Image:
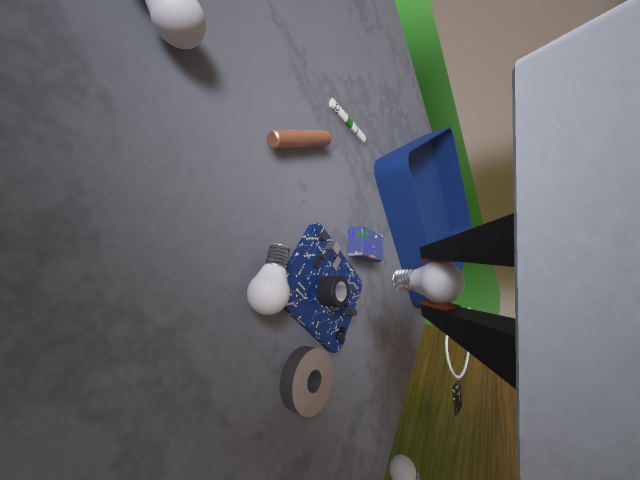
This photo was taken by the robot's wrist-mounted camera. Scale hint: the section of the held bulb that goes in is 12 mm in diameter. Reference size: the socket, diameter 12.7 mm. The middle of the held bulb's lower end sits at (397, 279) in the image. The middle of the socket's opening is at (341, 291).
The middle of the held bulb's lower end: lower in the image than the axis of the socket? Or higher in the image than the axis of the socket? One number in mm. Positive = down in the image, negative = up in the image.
-7.1
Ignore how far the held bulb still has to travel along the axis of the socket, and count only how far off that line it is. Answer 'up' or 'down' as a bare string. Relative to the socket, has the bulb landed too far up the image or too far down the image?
up
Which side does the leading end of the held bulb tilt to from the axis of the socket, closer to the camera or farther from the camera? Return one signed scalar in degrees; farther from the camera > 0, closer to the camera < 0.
+10.8
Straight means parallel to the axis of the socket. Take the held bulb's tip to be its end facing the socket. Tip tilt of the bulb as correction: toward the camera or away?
As correction, the tip should be tilted 10.8° toward the camera.
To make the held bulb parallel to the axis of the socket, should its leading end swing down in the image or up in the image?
Down
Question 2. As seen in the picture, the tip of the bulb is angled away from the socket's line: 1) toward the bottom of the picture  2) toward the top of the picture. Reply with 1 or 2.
2
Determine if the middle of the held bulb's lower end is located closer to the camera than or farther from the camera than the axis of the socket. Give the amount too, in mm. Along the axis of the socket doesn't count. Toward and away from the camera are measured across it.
3.7 mm farther
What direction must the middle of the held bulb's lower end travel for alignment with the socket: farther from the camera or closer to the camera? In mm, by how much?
3.7 mm closer
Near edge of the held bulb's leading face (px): (391, 279)
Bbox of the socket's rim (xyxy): [335, 281, 346, 301]
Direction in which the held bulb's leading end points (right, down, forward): [-0.64, 0.08, 0.77]
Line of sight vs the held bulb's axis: 55.1 deg
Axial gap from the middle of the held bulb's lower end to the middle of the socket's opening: 37.4 mm
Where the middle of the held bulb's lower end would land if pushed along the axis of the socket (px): (344, 280)
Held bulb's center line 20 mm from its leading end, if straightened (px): (433, 279)
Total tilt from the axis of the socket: 11.2 deg
